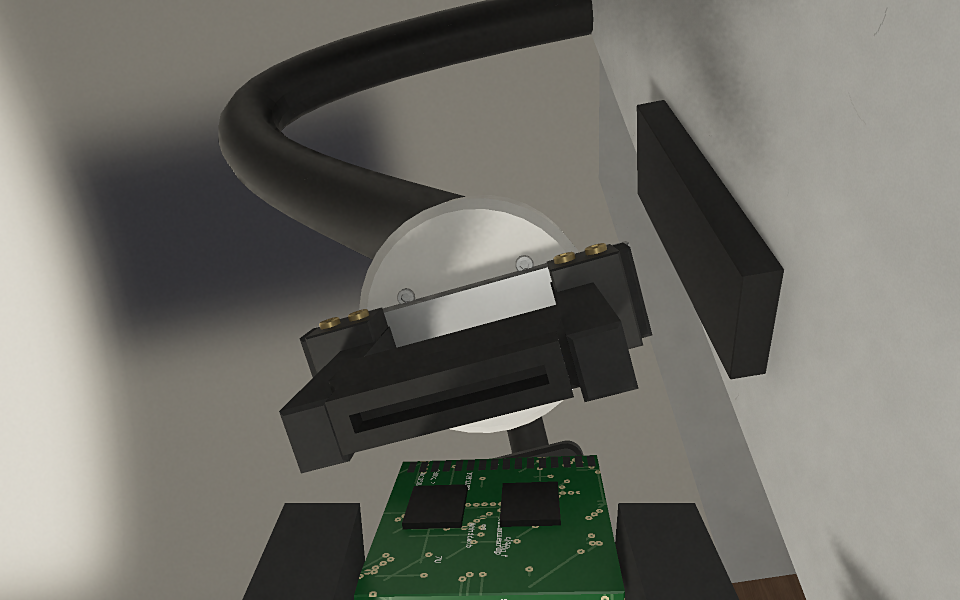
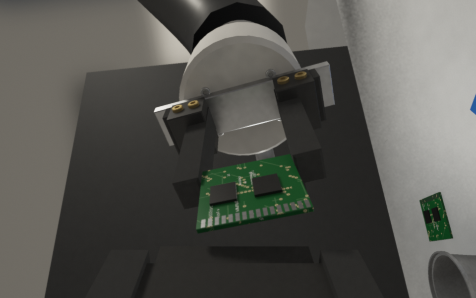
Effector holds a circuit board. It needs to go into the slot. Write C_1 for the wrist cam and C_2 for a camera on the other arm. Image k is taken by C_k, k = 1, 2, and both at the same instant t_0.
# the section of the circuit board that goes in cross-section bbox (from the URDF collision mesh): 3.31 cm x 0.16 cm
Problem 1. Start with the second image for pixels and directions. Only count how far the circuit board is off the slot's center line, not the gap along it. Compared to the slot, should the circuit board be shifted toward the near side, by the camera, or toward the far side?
Toward the far side, 12.2 mm.
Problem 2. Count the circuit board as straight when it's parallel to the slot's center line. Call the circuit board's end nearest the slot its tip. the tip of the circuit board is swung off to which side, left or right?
right
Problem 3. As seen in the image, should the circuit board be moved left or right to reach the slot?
Left
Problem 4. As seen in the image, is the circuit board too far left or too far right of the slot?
Too far right
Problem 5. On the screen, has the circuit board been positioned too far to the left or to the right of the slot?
It has been positioned too far to the right.
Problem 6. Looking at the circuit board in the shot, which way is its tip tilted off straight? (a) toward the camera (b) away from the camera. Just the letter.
b
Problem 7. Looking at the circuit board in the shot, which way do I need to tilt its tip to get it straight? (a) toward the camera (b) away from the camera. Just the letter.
a
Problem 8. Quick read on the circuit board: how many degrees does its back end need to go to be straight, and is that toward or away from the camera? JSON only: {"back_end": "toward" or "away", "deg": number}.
{"back_end": "away", "deg": 4}
